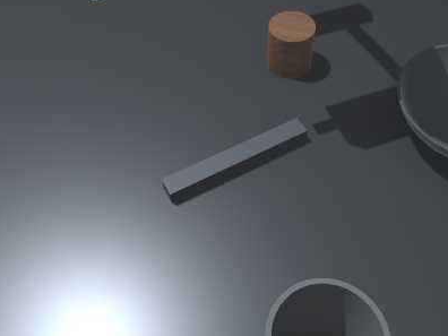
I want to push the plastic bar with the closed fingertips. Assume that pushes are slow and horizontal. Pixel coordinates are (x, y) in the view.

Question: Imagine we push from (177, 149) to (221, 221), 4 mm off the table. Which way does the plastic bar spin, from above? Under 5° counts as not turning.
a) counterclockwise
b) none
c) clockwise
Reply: a
